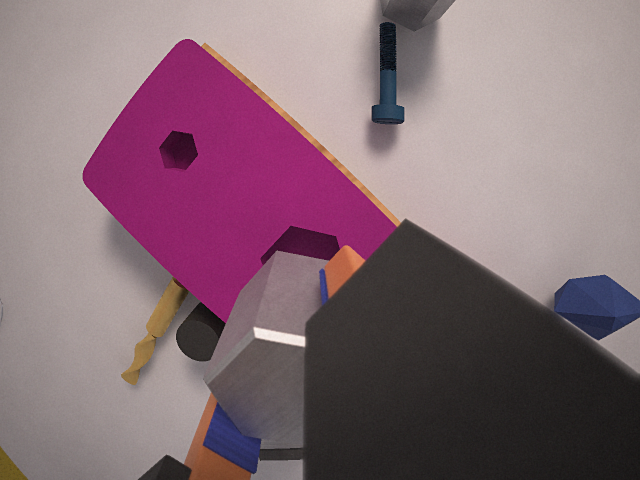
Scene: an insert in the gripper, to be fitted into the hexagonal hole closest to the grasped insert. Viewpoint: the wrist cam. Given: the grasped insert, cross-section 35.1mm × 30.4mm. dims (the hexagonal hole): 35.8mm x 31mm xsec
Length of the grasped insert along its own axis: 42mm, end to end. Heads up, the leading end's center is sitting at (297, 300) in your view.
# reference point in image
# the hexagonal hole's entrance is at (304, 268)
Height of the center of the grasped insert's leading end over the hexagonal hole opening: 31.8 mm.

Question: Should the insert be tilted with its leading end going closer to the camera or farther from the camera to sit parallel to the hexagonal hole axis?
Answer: Farther

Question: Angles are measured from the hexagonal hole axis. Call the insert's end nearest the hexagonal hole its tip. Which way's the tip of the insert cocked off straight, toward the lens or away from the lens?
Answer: Toward

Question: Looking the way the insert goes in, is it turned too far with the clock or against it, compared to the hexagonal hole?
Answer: Against it

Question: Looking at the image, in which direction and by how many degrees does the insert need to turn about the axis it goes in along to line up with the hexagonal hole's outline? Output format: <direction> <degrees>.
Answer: clockwise 1.5

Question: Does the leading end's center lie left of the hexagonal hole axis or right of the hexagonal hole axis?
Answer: Left

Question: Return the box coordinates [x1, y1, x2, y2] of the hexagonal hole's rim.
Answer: [262, 226, 346, 307]

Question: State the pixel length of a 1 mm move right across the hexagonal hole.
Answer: 2.5

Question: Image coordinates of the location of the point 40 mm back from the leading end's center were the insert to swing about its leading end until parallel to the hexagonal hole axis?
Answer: (287, 377)

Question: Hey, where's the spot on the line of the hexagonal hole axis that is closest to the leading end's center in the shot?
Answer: (300, 298)

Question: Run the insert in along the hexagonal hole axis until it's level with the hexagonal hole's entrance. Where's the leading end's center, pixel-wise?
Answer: (301, 270)
